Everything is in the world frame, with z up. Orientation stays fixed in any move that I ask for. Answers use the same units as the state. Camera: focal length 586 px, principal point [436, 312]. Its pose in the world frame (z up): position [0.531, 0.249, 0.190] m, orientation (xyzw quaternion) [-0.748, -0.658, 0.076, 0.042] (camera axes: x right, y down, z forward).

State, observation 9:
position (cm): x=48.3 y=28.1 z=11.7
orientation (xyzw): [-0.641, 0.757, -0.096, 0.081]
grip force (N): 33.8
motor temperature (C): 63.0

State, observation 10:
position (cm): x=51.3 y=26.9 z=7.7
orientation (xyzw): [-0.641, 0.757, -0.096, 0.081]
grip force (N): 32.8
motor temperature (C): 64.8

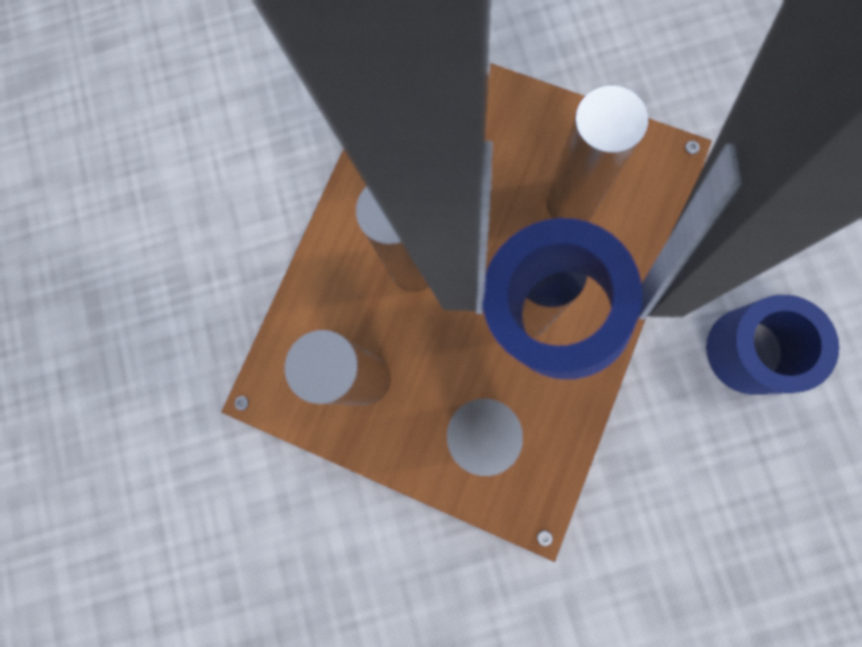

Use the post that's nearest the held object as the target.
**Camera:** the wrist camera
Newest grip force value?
32.8 N
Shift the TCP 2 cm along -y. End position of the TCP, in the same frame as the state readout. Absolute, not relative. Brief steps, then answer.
Now at x=51.3 y=26.9 z=7.7
Move by x=0.0 y=-2.0 z=0.0
x: 51.3 + 0.0 = 51.3
y: 26.9 - 2.0 = 24.9
z: 7.7 + 0.0 = 7.7
Final answer: x=51.3 y=24.9 z=7.7
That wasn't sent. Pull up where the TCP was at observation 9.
x=48.3 y=28.1 z=11.7
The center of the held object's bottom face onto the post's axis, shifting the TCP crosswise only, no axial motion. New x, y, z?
x=50.2 y=26.8 z=7.7
